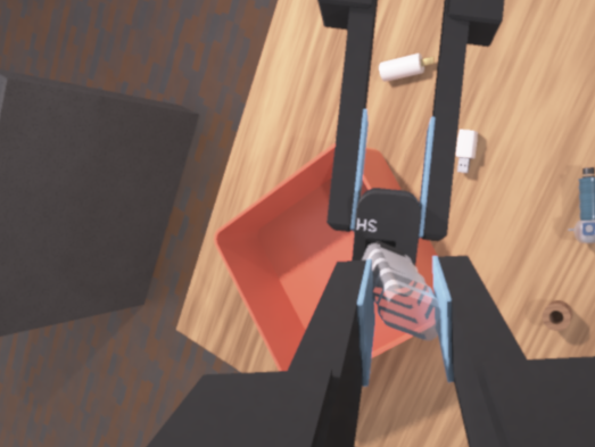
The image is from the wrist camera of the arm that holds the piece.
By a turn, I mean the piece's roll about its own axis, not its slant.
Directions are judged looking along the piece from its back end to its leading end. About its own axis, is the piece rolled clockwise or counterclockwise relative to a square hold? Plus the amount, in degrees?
27 degrees clockwise
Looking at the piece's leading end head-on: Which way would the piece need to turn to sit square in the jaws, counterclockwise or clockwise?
clockwise
